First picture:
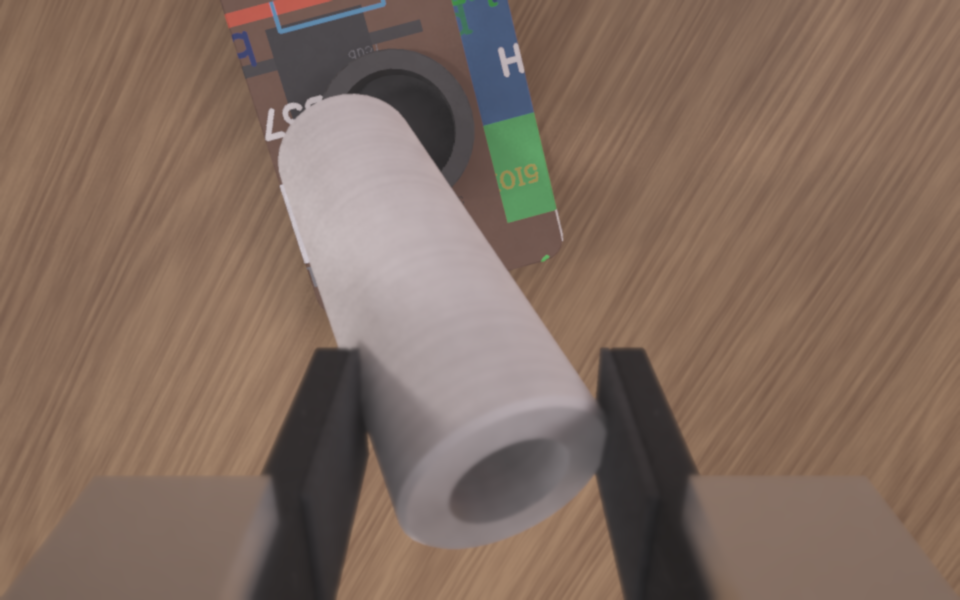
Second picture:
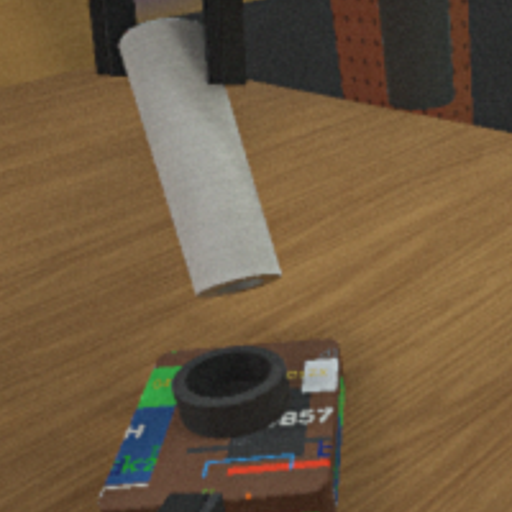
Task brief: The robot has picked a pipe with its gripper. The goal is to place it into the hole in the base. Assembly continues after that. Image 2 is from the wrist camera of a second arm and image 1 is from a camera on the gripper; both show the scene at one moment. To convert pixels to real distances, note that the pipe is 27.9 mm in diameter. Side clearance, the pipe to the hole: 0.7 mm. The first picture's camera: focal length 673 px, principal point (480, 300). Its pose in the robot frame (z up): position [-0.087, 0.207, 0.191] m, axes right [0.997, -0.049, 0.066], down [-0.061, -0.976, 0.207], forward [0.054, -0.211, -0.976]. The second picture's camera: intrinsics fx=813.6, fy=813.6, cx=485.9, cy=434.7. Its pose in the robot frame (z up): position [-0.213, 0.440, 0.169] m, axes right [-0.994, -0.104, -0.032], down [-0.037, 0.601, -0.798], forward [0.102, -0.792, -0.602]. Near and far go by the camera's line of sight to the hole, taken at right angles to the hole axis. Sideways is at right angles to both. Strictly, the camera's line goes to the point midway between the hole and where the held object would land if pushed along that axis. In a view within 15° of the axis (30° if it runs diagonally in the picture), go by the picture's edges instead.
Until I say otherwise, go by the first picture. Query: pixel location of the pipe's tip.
(349, 160)

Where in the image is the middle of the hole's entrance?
(396, 131)

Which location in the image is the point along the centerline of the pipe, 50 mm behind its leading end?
(428, 318)

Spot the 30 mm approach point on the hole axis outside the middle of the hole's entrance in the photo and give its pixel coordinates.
(388, 125)

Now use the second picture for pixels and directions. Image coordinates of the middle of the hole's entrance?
(228, 373)

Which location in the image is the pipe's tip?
(239, 285)

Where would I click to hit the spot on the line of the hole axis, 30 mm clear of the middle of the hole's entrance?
(208, 295)

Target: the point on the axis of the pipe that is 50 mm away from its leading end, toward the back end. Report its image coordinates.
(193, 134)

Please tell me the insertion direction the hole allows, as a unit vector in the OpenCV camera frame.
[0.03, 0.80, 0.60]

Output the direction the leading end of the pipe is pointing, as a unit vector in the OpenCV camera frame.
[0.27, 0.96, 0.09]

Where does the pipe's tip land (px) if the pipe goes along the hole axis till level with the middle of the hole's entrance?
(258, 364)

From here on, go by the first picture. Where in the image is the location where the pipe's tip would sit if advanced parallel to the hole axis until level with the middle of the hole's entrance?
(364, 159)

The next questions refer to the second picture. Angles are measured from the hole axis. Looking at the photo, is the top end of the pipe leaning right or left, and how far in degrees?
Left, 3°

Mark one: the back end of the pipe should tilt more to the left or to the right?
right

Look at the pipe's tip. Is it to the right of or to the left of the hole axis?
right

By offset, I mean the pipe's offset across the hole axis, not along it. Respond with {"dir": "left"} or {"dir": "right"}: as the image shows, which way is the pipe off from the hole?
{"dir": "right"}

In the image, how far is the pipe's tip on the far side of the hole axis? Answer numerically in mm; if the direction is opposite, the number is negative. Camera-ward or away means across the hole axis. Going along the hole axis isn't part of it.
2.1

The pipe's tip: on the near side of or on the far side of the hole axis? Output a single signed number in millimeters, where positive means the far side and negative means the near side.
2.1

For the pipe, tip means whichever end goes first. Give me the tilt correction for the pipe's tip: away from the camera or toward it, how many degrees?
Away from the camera, 34°
